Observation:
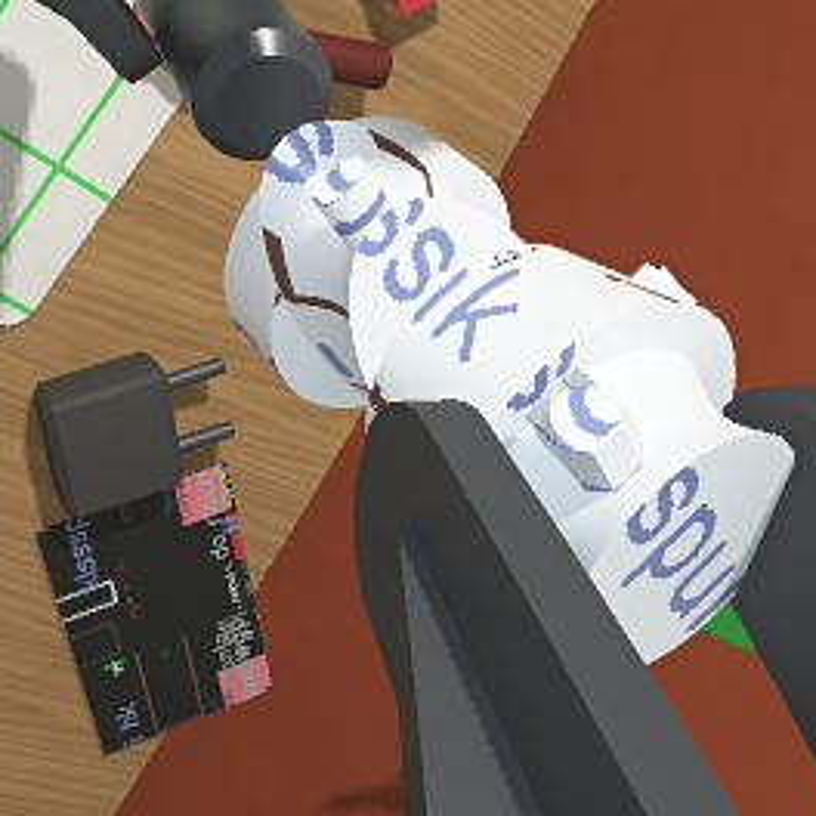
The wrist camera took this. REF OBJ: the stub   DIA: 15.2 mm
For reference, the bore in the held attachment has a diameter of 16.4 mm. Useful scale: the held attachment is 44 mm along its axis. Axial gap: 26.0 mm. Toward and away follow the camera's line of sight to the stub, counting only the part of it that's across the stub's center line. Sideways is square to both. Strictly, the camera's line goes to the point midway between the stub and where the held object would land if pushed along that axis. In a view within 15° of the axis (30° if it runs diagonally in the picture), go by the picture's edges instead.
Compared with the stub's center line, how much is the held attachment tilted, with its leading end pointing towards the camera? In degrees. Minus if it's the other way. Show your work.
If it were straight, the held attachment would be seen about 37° from end-on
It's seen about 46° from end-on
Its tail end leans 46 - 37 = 9° farther from the camera, so its leading end points closer to the camera
Answer: 9
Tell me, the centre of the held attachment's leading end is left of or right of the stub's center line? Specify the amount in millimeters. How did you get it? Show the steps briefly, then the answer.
Leading end at (344, 240), stub at (268, 104)
Gap along the axis ≈ 26.0 mm
Pushed straight on, it lands at (267, 109)
Its miss has a component of 2.6 px left
Scale that way ≈ 9.74 px/mm
Offset = 2.6 / 9.74 = 0.3 mm
Answer: 0.3 mm left
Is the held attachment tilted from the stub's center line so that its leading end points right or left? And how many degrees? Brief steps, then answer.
Leading end at (344, 240)
30 mm back along its center line: (559, 439)
If it were straight, that would be at (466, 460)
The difference has a component of 94.0 px right
At about 13.72 px/mm, that's 94.0 / 13.72 = 6.9 mm
Its tail end leans asin(6.9 / 30) = 13° that way, so its leading end points left
Answer: 13° left
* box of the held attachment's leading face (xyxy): [222, 115, 455, 357]
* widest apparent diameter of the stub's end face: 109 px
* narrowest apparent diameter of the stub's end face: 94 px
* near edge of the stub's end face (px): (243, 63)
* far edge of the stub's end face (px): (291, 144)
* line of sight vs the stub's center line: 30°
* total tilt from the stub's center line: 16°
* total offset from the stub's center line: 0.5 mm
